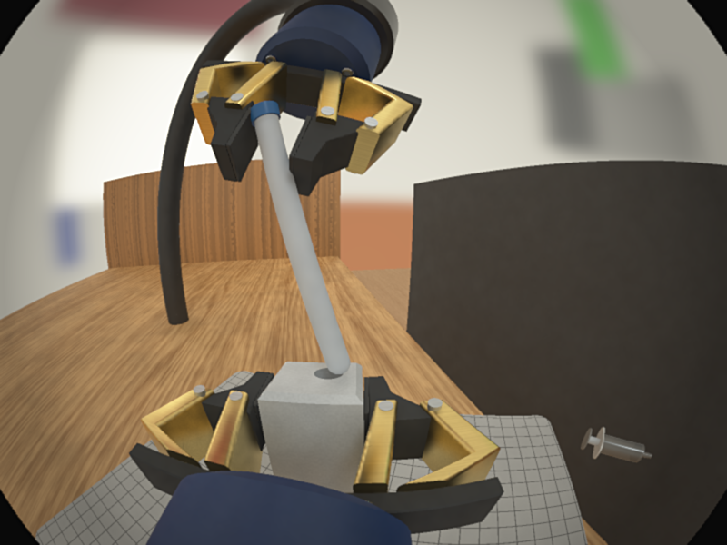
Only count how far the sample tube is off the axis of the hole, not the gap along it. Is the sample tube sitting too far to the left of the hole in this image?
No

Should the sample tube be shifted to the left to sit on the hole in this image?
Yes

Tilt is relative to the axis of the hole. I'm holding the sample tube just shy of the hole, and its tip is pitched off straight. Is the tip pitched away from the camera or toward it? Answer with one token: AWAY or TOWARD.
AWAY

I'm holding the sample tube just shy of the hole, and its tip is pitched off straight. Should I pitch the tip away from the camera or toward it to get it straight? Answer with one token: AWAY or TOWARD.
TOWARD

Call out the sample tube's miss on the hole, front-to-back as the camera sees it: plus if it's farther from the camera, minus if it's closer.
-2.4 mm

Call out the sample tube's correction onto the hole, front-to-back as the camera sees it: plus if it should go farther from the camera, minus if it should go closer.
+2.4 mm

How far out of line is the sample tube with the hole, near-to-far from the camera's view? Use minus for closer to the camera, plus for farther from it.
-2.4 mm

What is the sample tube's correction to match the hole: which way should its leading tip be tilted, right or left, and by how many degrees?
Left, 16.3 degrees

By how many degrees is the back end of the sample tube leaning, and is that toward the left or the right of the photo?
16.3°, toward the left.
